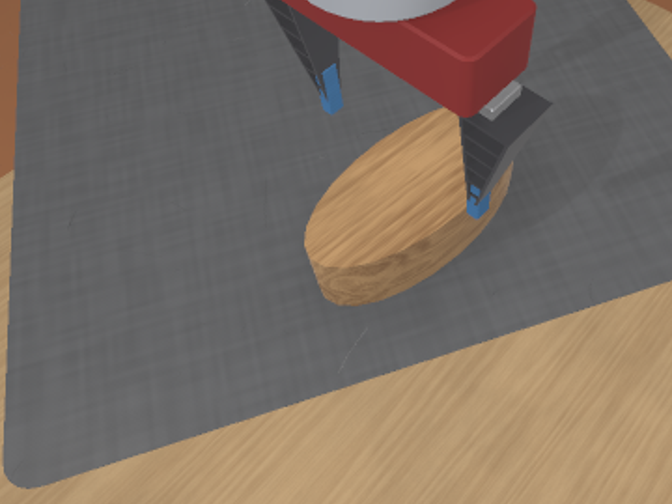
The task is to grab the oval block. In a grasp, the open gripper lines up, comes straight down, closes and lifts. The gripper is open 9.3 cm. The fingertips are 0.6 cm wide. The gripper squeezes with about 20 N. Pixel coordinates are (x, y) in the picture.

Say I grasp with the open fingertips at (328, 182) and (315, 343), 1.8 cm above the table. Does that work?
No.
